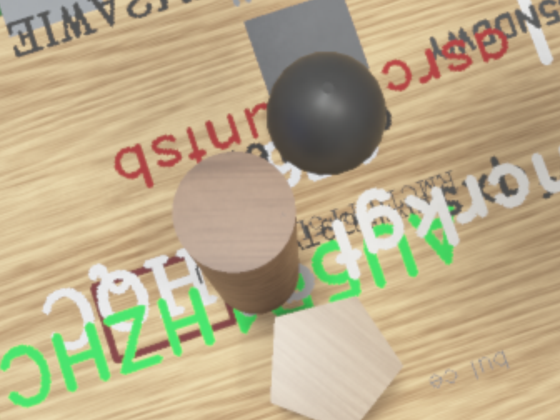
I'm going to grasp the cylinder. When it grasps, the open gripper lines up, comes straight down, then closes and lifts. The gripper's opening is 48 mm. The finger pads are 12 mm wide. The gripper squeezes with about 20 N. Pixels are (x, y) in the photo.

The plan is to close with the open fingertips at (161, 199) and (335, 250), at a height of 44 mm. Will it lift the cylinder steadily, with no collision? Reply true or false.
true
